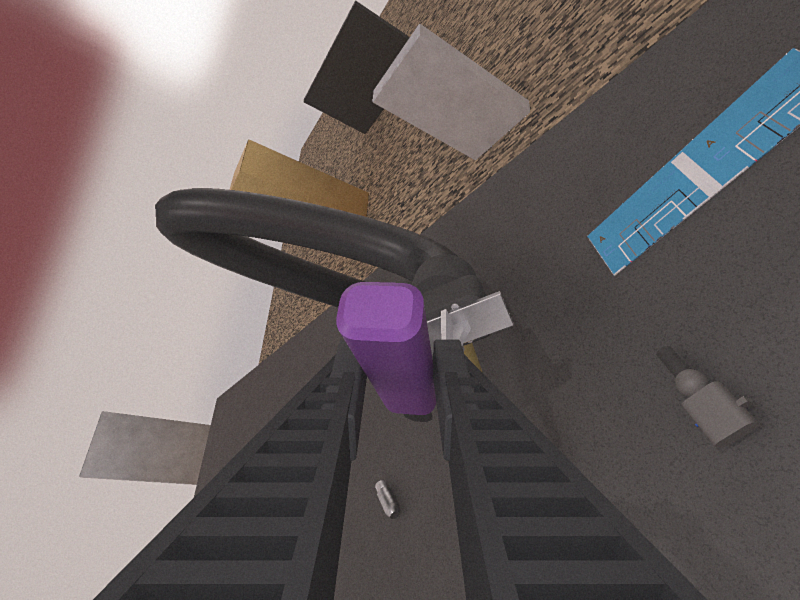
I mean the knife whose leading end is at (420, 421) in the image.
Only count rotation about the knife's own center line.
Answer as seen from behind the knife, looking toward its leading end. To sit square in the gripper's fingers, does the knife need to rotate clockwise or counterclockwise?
counterclockwise
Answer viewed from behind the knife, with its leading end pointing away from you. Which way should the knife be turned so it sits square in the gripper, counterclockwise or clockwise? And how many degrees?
6° counterclockwise
